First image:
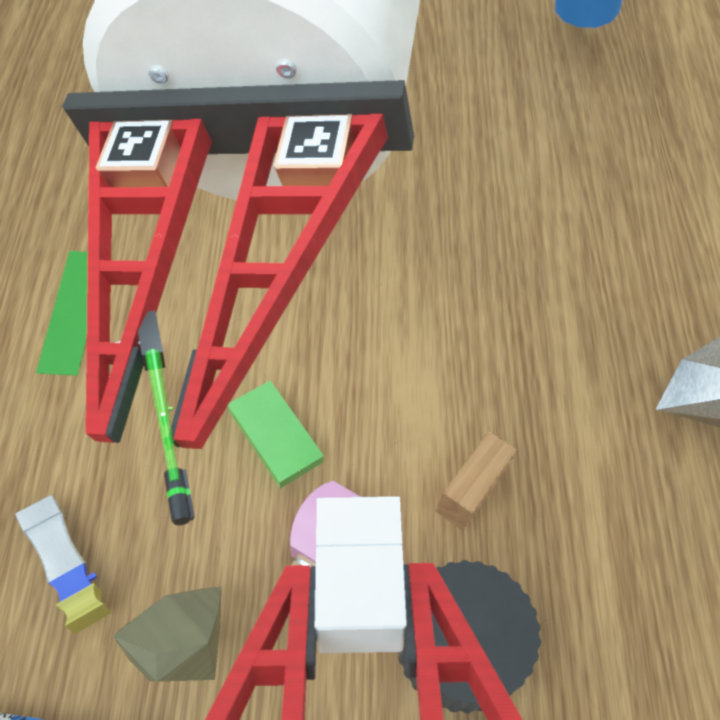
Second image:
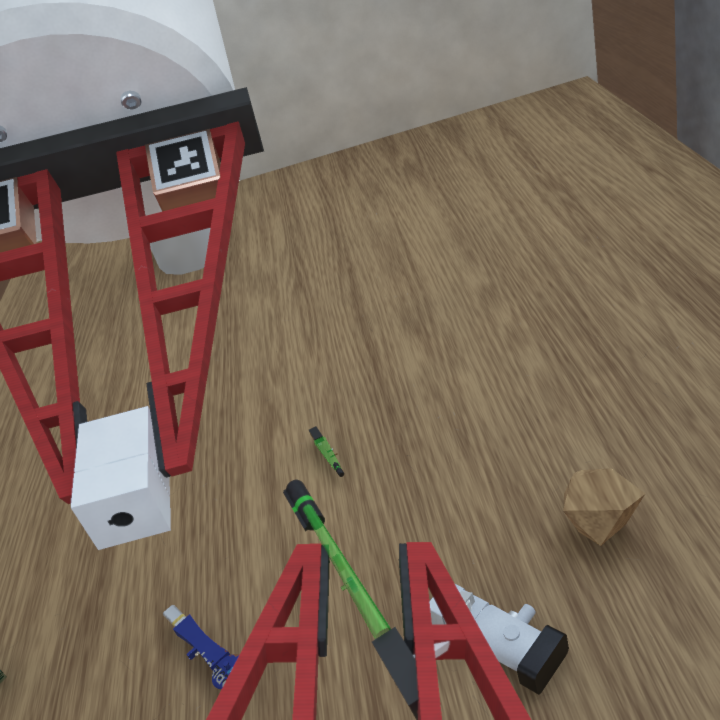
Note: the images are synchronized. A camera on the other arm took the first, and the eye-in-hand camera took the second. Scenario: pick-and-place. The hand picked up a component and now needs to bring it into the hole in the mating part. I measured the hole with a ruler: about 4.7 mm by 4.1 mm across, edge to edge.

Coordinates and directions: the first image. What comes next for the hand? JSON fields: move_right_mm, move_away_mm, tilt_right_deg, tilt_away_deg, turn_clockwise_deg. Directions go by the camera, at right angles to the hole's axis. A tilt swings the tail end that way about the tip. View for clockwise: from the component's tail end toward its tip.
{"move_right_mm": 33.8, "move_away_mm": -7.1, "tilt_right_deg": 15, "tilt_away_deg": -2, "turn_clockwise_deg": 6}

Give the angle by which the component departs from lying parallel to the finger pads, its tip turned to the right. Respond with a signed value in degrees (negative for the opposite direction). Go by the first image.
26
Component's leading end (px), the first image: (181, 521)
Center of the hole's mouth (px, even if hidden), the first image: (358, 514)
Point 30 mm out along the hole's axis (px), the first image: (356, 385)
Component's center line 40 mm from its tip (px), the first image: (154, 362)
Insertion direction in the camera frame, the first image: [0.02, 0.81, -0.59]
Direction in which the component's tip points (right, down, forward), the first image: [0.28, 0.77, -0.57]
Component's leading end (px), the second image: (293, 485)
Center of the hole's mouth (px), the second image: (122, 519)
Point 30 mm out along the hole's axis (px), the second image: (117, 655)
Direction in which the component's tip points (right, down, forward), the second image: [-0.45, -0.53, 0.72]
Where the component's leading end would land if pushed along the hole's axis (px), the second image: (293, 483)
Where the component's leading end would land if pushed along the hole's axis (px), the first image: (181, 524)

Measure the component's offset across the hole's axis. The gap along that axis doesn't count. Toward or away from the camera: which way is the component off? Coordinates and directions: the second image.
Toward the camera

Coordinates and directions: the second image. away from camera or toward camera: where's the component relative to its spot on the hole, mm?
toward camera, 5.4 mm
